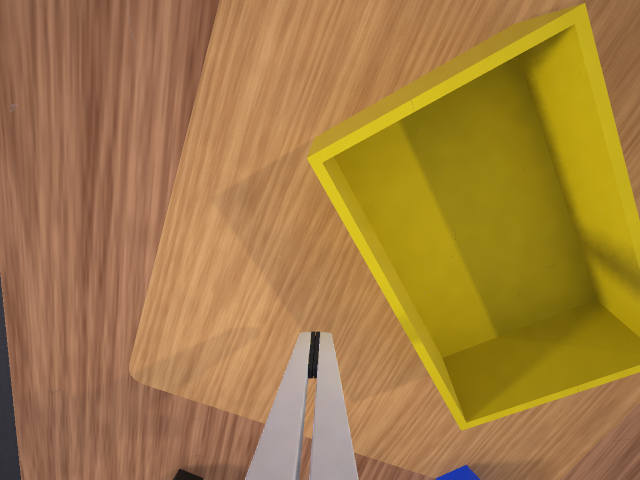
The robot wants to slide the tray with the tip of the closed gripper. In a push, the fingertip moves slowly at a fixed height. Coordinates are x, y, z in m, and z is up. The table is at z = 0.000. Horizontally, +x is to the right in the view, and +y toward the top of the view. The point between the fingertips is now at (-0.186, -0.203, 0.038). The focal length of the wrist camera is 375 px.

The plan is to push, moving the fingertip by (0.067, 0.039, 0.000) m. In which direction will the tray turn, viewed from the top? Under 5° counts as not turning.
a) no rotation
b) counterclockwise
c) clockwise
a

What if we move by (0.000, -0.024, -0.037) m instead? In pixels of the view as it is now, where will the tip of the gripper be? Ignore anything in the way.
(319, 328)

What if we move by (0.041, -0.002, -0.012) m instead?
(400, 325)

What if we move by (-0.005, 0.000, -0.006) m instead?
(306, 327)

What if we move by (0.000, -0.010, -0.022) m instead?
(318, 325)

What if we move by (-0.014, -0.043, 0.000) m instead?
(289, 404)

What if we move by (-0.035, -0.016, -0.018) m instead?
(252, 337)
